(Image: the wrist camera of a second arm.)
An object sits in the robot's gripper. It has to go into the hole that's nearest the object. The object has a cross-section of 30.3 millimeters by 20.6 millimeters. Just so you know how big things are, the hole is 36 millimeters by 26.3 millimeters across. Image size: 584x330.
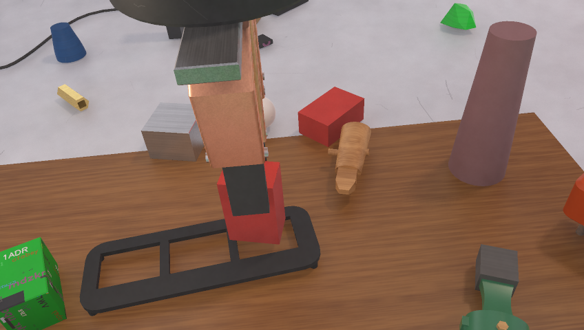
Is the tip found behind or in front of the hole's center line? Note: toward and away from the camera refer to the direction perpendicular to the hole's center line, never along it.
behind
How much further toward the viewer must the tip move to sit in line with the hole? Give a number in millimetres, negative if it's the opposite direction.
1
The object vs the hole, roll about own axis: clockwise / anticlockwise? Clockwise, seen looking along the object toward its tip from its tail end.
clockwise
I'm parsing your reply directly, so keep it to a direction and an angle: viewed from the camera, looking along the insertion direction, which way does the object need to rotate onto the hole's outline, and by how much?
counterclockwise 21°
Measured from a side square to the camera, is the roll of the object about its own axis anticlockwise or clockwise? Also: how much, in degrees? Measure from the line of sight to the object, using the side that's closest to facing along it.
19 deg clockwise
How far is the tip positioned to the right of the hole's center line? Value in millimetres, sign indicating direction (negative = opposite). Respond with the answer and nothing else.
-4
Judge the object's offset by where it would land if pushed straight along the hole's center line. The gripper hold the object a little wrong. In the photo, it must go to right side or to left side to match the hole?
Right side
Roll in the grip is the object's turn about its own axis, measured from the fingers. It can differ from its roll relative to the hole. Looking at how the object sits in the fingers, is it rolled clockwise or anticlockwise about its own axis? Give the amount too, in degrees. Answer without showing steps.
13 deg clockwise
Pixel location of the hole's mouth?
(265,236)
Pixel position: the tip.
(258,228)
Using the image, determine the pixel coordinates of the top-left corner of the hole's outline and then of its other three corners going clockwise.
(234,227), (290,215), (299,247), (239,259)
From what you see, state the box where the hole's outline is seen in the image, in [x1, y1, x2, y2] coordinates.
[234, 215, 299, 259]
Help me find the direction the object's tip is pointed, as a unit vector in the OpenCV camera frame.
[0.06, 0.74, 0.67]
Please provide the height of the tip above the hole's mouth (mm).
7
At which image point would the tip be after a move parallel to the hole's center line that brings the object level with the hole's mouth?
(259,236)
